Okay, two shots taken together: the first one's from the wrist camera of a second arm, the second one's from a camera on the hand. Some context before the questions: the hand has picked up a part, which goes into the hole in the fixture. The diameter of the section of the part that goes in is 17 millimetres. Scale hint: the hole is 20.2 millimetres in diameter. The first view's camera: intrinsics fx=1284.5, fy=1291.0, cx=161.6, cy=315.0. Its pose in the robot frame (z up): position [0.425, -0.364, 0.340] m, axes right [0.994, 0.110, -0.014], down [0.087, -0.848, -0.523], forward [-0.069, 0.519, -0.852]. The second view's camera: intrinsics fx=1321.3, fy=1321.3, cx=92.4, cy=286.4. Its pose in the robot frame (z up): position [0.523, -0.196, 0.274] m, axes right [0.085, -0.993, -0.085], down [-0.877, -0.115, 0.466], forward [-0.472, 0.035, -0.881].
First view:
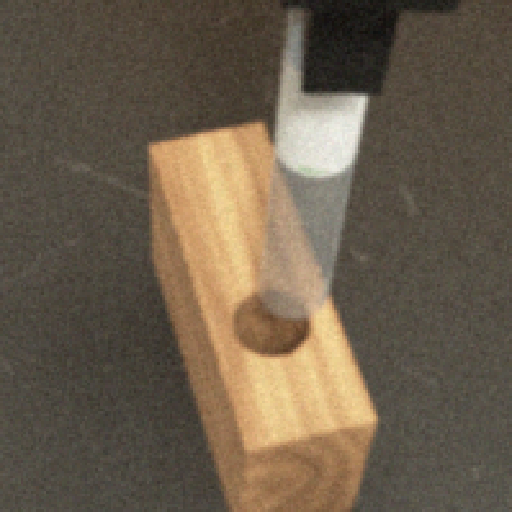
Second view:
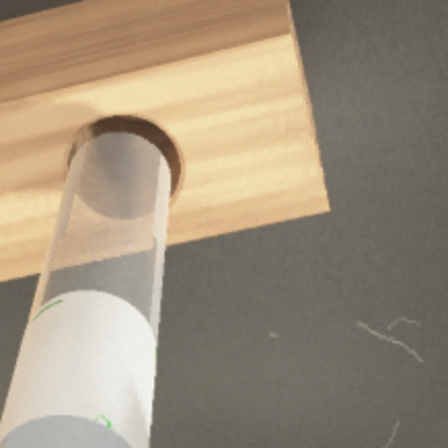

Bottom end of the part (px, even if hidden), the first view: [293, 291]
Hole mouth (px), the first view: [271, 320]
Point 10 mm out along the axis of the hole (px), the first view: [273, 299]
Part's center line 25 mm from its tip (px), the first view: [302, 233]
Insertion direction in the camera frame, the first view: [0.01, 0.52, 0.85]
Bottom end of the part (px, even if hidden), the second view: [119, 178]
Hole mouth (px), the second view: [123, 170]
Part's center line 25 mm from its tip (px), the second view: [108, 242]
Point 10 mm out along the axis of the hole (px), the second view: [119, 192]
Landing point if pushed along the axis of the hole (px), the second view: [124, 146]
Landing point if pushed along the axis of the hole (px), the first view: [289, 321]
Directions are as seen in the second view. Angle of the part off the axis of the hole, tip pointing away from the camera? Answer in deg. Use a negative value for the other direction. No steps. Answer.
+0.5
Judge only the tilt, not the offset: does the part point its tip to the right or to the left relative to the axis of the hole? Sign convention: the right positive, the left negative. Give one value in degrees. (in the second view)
+0.1
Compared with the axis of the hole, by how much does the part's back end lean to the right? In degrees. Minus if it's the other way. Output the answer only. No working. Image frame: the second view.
-0.1
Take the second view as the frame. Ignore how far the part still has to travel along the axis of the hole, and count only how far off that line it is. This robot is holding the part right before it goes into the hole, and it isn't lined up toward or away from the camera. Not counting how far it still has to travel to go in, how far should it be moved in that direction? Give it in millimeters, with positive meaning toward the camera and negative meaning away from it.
-4.5 mm
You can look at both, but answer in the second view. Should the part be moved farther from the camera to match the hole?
Yes
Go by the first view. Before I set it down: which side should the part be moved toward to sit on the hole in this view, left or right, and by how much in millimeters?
Left, 4.5 millimeters
